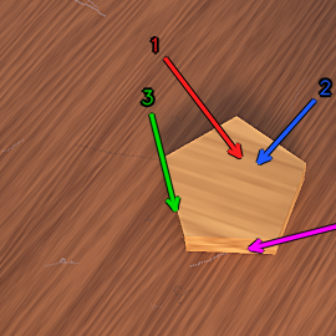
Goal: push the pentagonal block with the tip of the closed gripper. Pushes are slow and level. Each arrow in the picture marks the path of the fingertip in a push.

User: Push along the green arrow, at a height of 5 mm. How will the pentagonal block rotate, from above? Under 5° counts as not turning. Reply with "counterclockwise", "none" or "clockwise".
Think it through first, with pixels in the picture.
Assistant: The push goes from (151, 114) to (175, 209).
In the picture, it goes mostly down.
The center of mass is at (233, 189).
The push's line passes left of the center of mass.
Pushing down, left of the center of mass, turns it counterclockwise.
Answer: counterclockwise
